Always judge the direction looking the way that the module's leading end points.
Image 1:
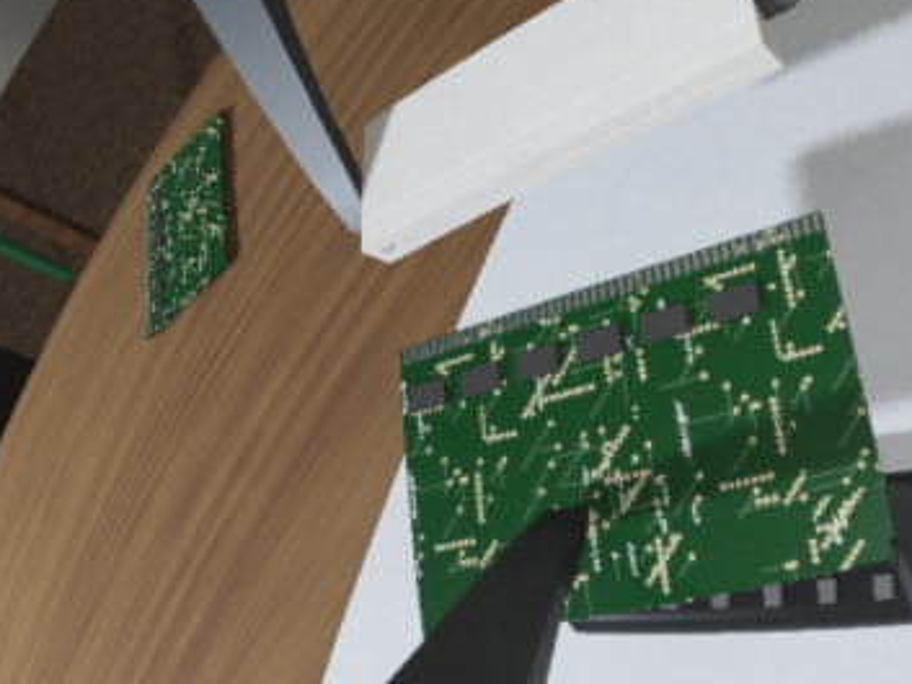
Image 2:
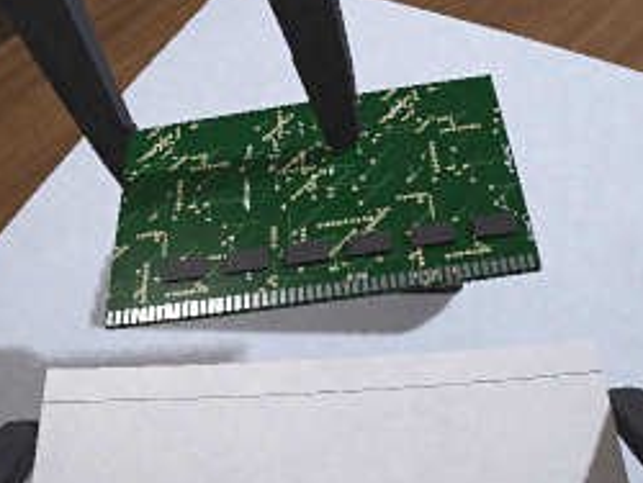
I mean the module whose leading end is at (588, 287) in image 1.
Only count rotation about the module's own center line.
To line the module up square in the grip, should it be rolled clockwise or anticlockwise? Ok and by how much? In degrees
20° clockwise

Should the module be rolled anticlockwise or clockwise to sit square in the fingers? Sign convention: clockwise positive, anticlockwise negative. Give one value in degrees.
+20
